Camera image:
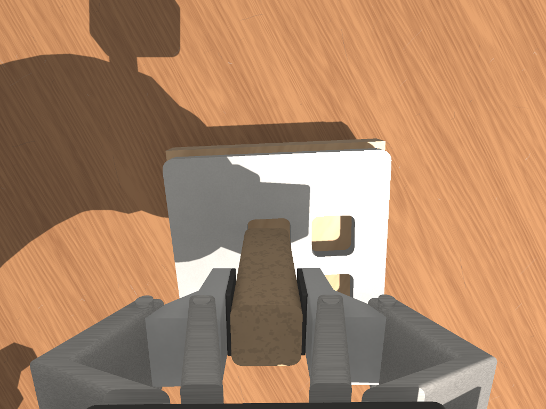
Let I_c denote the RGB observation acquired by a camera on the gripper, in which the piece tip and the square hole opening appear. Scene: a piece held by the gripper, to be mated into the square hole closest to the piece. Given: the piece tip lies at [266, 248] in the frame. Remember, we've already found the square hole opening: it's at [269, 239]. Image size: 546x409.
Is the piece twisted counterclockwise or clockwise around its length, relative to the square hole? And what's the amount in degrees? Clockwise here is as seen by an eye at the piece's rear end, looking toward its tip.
Clockwise, 3°
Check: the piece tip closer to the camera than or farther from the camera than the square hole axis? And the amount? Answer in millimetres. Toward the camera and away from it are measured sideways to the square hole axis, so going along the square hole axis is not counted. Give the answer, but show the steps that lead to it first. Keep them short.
Tip at [266, 248], square hole at [269, 239]
Gap along the axis ≈ 11.8 mm
Pushed straight in, it lands at [266, 239]
Its miss has a component of 0.1 px farther from the camera
Scale that way ≈ 1.85 px/mm
Offset = 0.1 / 1.85 = 0.1 mm
So: Farther, 0.1 mm
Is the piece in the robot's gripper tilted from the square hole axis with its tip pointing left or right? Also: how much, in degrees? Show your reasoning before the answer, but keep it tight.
Tip at [266, 248]
50 mm back along its center line: [266, 309]
If it were straight, that would be at [266, 309]
The difference has a component of 0.2 px left
At about 3.04 px/mm, that's 0.2 / 3.04 = 0.1 mm
Its rear end leans asin(0.1 / 50) = 0° that way
So: 0°
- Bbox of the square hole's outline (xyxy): [246, 217, 291, 260]
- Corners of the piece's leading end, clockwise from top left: [244, 228], [288, 228], [288, 268], [244, 268]
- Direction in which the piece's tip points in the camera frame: [-0.02, -0.27, 0.96]
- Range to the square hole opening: 17.3 cm
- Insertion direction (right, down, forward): [-0.02, -0.28, 0.96]
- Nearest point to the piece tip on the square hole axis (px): [269, 248]
